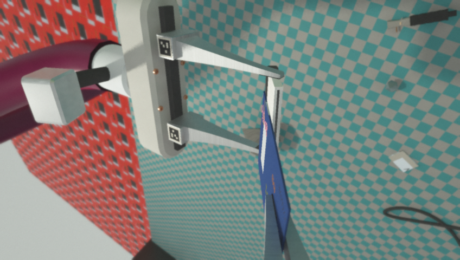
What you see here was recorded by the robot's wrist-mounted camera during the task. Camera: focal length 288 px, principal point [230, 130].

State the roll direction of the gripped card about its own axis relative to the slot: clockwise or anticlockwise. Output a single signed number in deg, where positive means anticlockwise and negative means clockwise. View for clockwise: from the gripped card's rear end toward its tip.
-1
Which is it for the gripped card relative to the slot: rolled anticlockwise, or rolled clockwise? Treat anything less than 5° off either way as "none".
none
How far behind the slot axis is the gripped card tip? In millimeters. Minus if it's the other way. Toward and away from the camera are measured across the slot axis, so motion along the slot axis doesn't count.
-5.8
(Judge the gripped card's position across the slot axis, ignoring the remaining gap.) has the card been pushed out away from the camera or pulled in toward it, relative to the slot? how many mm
pulled in toward the camera, 5.8 mm
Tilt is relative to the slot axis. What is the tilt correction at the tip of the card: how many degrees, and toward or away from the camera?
6° away from the camera
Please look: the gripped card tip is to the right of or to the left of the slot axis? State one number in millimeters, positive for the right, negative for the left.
-9.2
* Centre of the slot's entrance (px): [275, 128]
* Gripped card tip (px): [261, 129]
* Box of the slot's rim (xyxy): [272, 91, 279, 161]
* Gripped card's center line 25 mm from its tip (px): [265, 154]
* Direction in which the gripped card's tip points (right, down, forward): [0.00, -0.57, 0.82]
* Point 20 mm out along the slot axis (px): [279, 144]
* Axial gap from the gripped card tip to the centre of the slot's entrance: 7.3 mm
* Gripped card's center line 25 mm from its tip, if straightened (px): [264, 151]
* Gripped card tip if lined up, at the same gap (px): [277, 134]
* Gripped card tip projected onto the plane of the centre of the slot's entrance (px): [260, 123]
